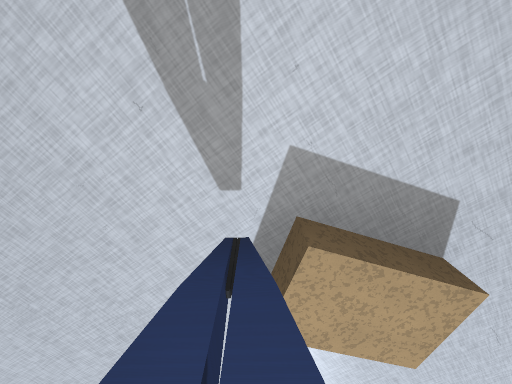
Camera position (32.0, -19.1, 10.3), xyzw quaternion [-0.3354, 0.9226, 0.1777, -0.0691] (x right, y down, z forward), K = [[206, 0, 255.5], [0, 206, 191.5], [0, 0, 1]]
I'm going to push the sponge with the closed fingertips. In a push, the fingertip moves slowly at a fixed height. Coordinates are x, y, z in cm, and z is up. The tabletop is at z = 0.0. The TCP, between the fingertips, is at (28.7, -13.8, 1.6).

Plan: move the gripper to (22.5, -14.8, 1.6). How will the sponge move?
It slides along with almost no turn.

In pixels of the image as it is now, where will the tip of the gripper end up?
(335, 288)

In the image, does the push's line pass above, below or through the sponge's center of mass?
Through it

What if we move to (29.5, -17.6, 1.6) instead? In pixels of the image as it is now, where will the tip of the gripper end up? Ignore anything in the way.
(275, 174)

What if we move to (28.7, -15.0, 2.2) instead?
(252, 232)

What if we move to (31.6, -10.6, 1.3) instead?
(156, 246)

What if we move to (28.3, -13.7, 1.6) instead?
(241, 245)
